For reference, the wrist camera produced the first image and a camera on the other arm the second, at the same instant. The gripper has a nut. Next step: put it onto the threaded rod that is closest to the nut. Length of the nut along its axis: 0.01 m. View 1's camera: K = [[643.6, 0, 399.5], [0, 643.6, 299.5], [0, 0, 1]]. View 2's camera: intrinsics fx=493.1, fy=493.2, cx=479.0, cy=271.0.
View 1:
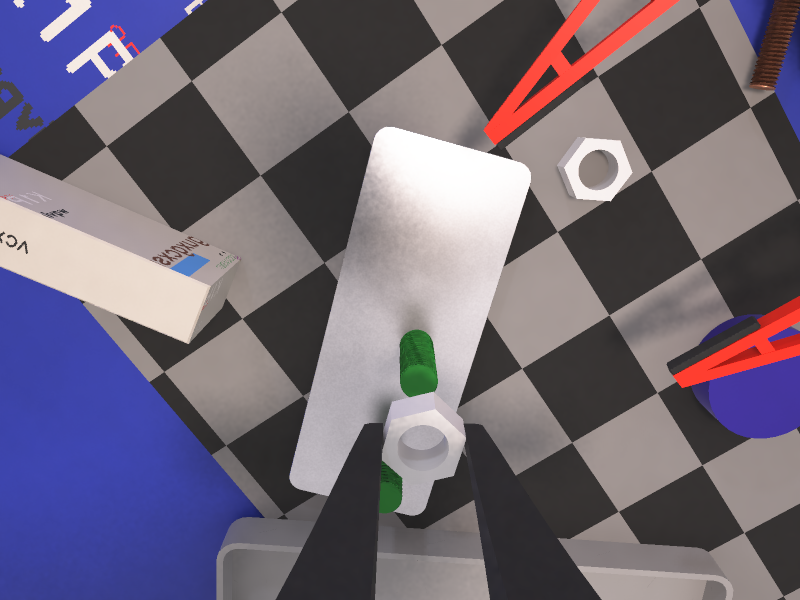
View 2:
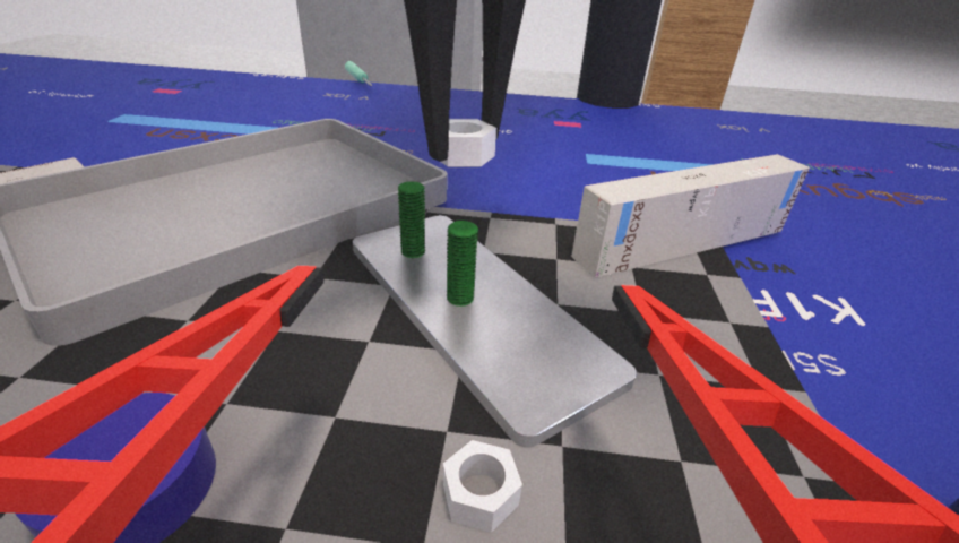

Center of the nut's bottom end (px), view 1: (421, 428)
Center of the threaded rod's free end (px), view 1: (419, 382)
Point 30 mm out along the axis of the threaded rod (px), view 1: (422, 428)
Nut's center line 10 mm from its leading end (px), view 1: (423, 447)
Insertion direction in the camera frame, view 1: [0.00, -0.28, 0.96]
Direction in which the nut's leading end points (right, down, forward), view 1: [0.00, -0.30, 0.95]
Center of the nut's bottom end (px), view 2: (463, 156)
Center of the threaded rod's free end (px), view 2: (462, 227)
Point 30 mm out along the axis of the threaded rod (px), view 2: (465, 151)
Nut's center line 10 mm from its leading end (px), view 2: (463, 128)
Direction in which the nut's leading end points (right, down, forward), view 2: [-0.03, 0.83, 0.55]
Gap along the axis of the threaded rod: 27.8 mm
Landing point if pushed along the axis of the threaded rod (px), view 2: (460, 226)
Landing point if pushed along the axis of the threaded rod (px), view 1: (418, 385)
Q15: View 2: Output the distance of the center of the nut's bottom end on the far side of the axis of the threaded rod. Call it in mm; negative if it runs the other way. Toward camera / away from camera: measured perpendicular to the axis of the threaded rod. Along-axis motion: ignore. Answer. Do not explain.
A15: +0.7
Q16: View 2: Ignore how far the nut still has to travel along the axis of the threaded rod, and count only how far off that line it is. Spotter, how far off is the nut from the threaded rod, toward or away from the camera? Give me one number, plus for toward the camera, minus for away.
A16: -0.7 mm
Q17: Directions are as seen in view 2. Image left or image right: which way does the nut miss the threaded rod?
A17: Image left
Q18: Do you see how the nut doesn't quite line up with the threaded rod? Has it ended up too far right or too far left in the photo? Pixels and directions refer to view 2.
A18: It's ended up too far left.
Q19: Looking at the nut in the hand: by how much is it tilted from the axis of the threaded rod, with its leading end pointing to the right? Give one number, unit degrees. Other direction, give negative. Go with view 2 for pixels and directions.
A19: +1
